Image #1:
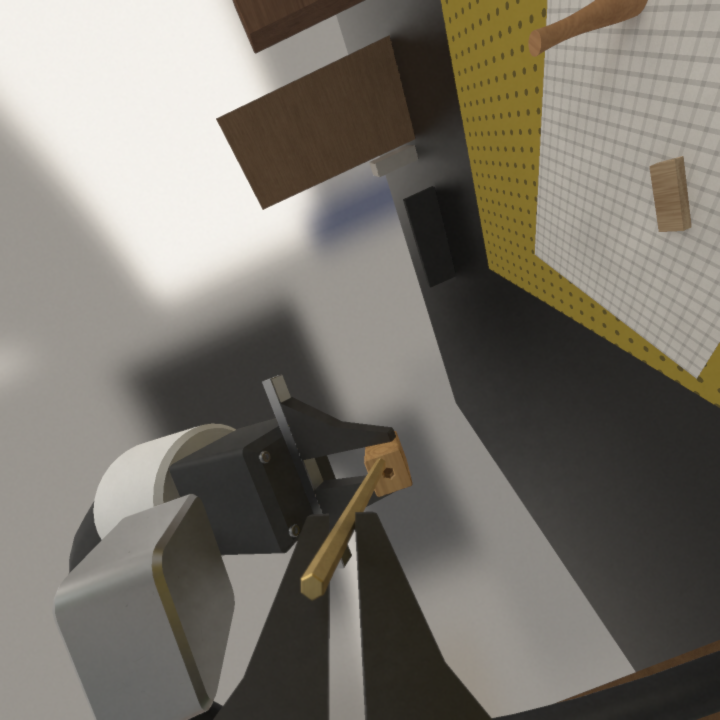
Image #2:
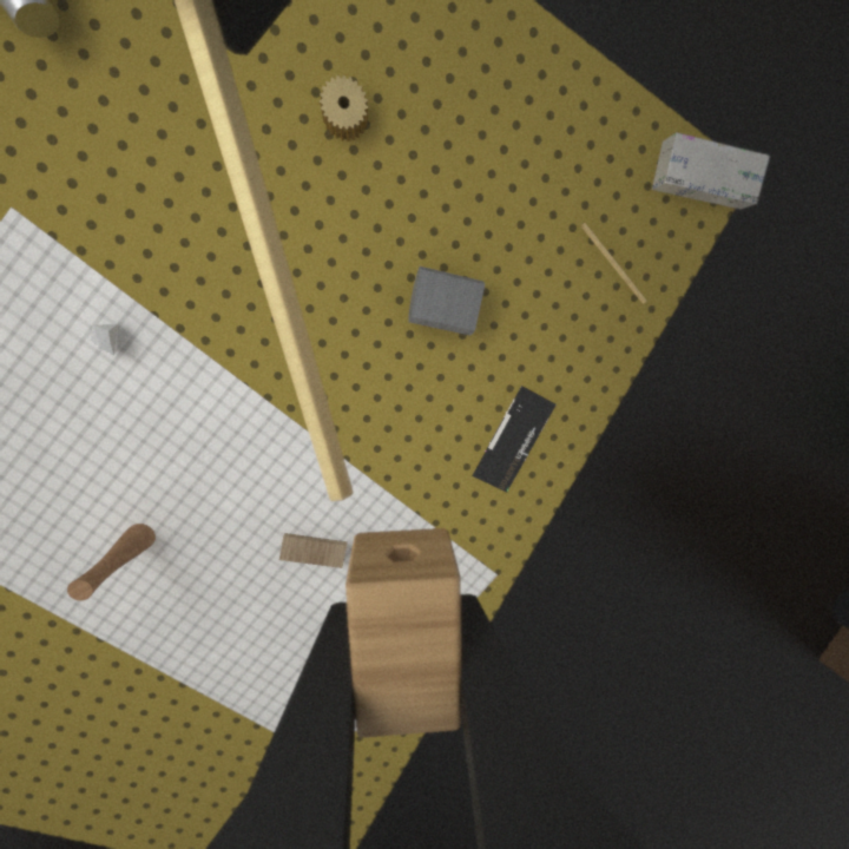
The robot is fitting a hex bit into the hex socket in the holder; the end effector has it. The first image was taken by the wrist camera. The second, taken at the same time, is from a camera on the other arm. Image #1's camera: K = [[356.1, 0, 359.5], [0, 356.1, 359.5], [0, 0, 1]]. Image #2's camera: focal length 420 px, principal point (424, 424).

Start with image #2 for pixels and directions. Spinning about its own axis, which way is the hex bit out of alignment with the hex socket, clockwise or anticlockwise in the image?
It's out clockwise.
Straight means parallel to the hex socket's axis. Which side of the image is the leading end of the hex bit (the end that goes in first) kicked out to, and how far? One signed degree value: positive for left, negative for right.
-11°
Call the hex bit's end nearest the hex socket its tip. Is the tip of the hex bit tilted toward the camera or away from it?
away
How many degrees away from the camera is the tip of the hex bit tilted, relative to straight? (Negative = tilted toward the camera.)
4°
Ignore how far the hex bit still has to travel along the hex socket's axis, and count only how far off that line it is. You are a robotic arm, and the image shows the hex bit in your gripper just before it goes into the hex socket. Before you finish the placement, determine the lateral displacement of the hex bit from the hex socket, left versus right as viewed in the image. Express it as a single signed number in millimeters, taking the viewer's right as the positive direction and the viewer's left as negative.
-7.9 mm
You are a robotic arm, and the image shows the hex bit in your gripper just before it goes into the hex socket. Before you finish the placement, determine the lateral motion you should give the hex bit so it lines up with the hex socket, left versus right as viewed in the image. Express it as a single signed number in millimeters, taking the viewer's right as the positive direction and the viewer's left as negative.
+7.9 mm
